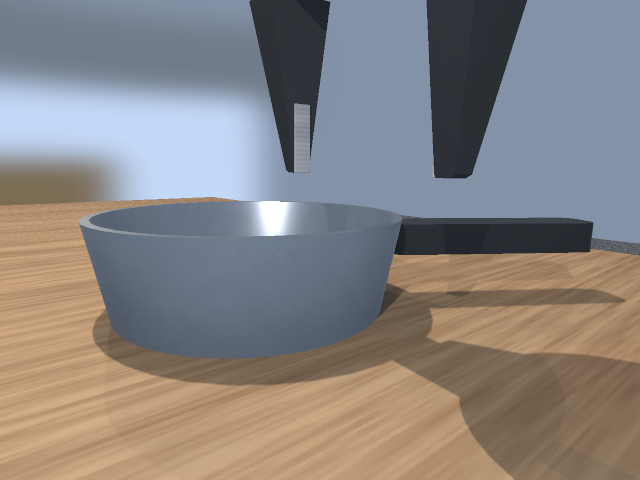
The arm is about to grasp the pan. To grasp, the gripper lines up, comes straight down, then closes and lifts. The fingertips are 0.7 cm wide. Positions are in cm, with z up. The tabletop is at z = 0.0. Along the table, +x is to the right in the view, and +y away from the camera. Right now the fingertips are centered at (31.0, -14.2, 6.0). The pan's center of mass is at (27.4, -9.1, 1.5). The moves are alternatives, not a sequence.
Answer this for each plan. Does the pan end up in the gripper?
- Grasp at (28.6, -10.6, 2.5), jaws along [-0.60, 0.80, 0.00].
No.
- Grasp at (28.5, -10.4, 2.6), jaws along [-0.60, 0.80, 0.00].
No.
